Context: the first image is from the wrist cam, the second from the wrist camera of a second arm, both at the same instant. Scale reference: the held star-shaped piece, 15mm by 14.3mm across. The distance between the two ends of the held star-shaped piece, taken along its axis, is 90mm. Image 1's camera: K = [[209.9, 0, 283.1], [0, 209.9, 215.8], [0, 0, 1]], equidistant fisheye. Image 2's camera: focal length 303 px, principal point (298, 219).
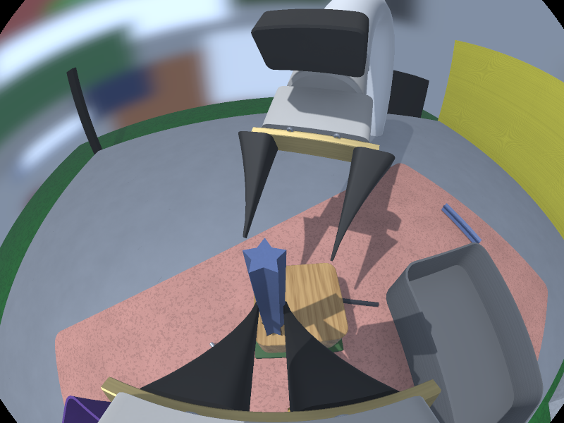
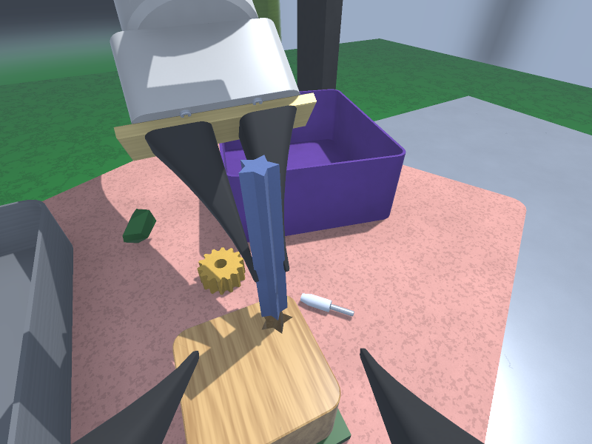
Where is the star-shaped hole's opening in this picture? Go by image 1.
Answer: (274, 326)

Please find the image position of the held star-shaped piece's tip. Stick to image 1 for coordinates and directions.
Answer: (273, 326)

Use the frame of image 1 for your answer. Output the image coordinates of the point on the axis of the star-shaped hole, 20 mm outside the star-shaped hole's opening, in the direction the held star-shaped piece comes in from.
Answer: (272, 318)

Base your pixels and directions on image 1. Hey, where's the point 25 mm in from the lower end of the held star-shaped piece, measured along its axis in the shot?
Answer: (272, 316)

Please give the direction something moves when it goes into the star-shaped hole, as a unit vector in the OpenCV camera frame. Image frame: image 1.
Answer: [0.01, 0.71, 0.71]

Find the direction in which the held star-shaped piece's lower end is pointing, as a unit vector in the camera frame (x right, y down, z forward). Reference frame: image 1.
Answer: [0.00, 0.71, 0.71]

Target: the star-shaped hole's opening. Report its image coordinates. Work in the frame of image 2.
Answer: (275, 318)

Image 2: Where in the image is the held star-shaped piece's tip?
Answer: (273, 308)

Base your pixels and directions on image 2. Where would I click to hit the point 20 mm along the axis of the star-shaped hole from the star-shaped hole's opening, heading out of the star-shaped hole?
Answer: (273, 297)

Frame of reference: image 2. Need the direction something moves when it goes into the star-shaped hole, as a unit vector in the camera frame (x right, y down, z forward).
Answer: [-0.01, 0.77, 0.64]

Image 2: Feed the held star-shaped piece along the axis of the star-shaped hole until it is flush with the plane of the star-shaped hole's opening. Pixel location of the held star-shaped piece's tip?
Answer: (273, 315)

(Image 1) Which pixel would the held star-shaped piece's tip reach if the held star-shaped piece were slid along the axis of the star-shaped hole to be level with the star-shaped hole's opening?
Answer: (274, 329)

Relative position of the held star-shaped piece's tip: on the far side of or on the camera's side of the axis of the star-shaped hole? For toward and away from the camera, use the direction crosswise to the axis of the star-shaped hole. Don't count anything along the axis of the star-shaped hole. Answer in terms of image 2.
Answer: far side

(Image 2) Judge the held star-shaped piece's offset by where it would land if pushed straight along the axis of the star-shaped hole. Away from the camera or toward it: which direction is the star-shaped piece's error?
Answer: Away from the camera.

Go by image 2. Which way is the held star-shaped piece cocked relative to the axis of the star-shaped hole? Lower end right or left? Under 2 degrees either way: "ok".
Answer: ok

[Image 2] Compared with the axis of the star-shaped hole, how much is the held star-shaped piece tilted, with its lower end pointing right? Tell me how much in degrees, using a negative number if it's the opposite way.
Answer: +1
